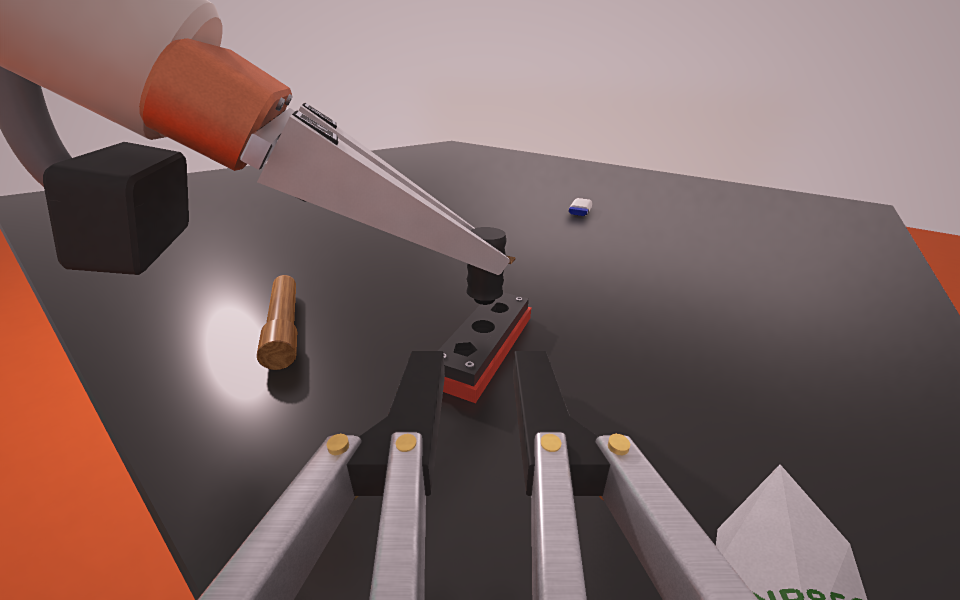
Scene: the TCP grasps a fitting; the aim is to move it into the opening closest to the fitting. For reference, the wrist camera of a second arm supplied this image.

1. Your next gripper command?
It's lined up and straight, so guide it straight in.
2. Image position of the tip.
(484, 299)
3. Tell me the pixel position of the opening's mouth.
(483, 326)
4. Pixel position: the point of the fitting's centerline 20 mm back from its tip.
(485, 270)
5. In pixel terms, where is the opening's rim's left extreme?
(471, 325)
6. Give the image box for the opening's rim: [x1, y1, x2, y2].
[471, 320, 495, 333]
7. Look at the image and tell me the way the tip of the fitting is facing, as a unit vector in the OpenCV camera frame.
[-0.03, 0.88, 0.47]
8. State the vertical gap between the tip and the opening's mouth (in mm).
19.4
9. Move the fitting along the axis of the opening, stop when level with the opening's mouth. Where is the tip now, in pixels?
(483, 326)
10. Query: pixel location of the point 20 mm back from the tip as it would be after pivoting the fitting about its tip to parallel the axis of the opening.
(485, 270)
